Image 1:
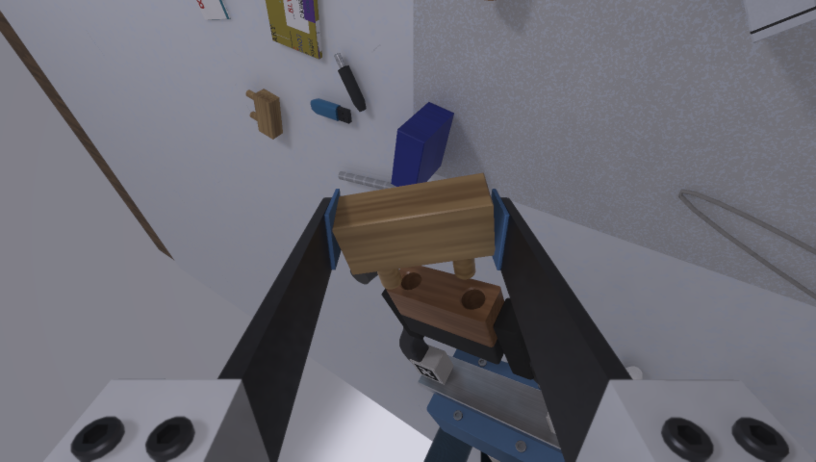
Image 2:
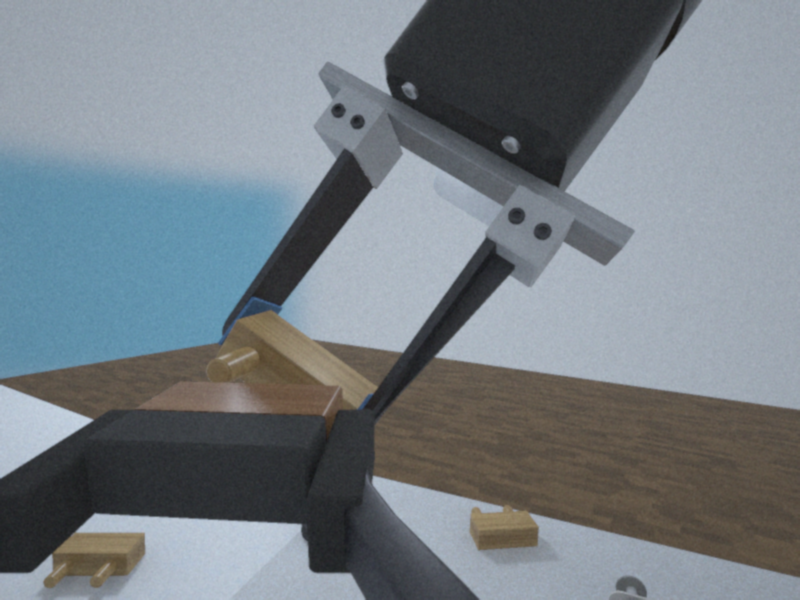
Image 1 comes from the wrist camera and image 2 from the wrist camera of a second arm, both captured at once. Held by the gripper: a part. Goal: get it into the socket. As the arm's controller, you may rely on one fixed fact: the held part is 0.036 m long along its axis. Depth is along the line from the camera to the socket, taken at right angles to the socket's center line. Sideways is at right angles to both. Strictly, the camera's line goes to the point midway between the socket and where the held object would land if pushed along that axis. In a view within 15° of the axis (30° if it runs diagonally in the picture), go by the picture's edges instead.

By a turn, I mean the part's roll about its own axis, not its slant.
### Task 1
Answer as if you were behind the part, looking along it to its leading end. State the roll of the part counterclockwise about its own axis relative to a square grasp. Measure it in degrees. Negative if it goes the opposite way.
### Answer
1

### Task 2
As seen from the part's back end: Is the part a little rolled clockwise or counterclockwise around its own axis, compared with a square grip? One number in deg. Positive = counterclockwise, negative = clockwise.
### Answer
1

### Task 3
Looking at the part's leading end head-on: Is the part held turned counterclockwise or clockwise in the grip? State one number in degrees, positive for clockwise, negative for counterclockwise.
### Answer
1

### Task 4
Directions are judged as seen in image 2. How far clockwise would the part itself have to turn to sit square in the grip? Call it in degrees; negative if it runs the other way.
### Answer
-1
